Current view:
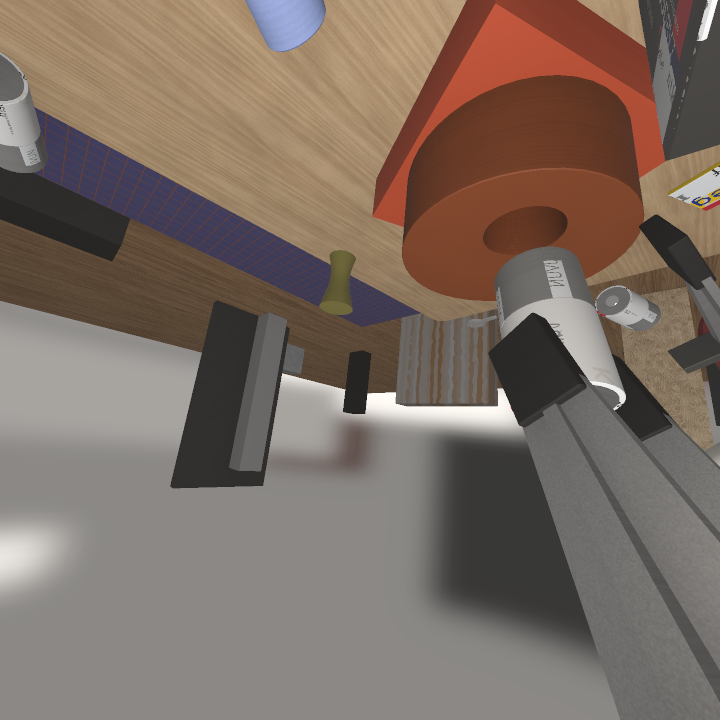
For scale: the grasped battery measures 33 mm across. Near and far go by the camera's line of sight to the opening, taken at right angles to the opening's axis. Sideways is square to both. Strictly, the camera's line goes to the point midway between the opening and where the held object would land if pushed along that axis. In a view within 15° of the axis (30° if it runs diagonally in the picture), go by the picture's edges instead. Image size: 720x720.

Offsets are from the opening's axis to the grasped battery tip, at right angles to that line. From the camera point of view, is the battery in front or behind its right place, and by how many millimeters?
In front, 3.8 mm
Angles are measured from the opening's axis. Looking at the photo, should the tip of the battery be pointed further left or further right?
It should be pointed further right.
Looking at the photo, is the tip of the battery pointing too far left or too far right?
It's pointing too far left.
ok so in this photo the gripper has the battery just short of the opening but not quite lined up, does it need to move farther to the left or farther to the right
farther to the left
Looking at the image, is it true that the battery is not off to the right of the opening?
No
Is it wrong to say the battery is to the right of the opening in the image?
No
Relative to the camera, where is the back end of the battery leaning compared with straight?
Toward the camera
